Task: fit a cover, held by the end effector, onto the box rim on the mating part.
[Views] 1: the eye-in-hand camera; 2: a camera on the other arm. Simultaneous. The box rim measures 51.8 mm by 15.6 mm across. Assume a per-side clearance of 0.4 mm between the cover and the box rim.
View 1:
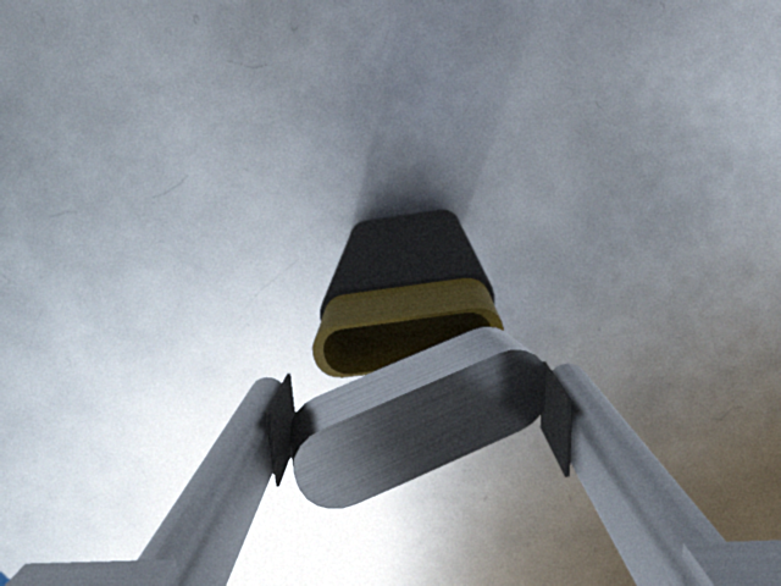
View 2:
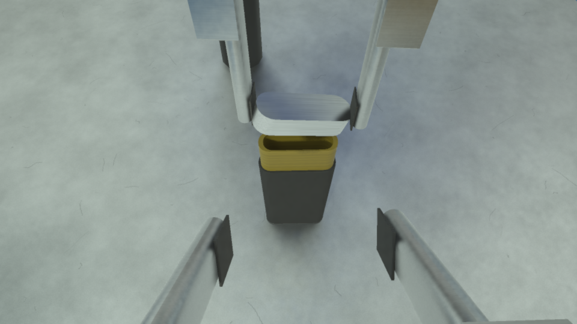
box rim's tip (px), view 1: (407, 344)
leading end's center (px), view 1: (408, 398)
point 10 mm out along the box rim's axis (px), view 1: (407, 361)
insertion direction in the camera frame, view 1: [0.02, -0.34, 0.94]
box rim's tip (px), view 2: (298, 141)
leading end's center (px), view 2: (298, 122)
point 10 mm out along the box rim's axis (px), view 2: (298, 131)
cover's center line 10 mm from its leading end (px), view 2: (304, 111)
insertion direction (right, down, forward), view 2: [0.00, 0.52, 0.86]
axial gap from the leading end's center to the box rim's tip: 22.6 mm
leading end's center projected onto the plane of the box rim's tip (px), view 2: (297, 144)
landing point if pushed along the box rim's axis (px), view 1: (407, 353)

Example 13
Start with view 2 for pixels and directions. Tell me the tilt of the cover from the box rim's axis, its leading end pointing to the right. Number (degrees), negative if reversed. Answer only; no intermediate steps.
-15

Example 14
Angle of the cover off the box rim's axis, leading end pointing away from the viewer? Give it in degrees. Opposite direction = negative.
-3

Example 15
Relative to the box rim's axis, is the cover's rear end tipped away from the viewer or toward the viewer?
away

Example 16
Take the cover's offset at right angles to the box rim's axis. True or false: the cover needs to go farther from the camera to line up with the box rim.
True

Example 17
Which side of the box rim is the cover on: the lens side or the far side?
the lens side

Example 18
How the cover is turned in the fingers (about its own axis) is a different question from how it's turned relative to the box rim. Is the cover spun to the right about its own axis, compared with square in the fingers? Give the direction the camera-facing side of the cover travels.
yes

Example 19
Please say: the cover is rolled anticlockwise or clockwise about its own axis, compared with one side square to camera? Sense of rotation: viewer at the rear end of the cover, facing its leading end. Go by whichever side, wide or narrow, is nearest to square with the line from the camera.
anticlockwise

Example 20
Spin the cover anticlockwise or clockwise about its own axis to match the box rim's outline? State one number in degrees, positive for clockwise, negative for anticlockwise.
10

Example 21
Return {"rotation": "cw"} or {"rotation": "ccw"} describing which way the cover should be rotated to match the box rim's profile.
{"rotation": "cw"}

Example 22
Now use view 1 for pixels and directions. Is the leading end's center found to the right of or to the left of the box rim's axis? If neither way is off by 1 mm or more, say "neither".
neither
